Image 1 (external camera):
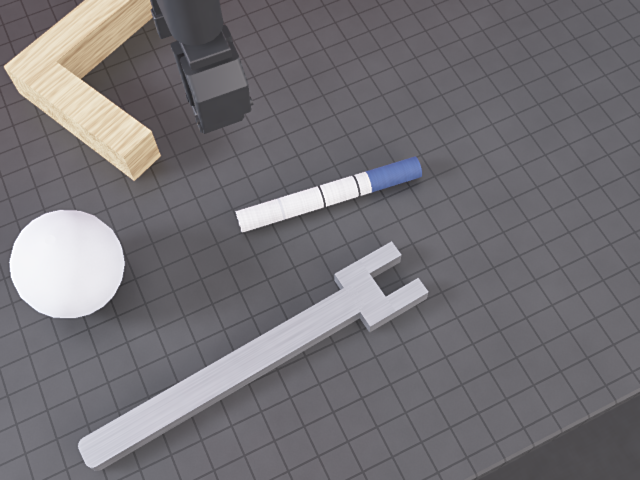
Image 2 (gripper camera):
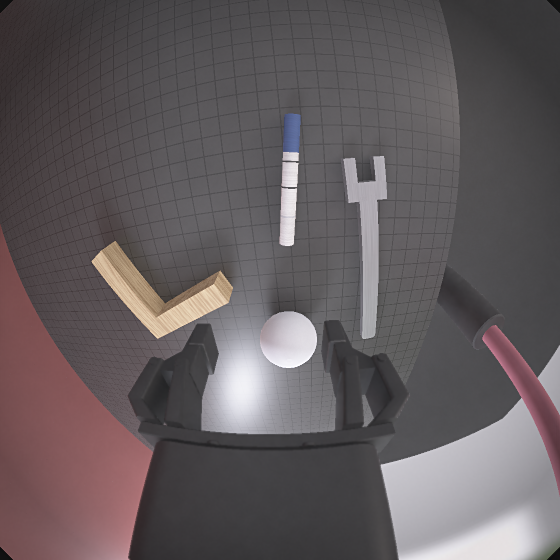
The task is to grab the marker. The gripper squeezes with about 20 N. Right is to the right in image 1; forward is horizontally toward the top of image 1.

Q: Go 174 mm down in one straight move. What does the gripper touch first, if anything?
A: The table
